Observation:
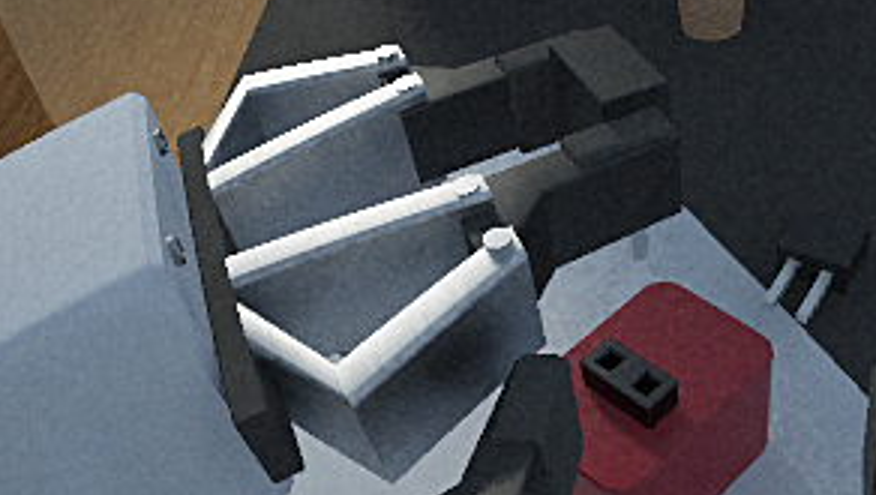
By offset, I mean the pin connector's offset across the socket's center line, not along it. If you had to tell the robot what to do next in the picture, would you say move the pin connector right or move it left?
I'd say move it left.

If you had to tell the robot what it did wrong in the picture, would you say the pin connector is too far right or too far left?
I'd say it's too far right.

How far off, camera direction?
3.9 mm too far from the camera.

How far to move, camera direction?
3.9 mm toward the camera.

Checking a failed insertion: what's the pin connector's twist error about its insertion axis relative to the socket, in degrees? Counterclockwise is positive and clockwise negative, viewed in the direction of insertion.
-21°
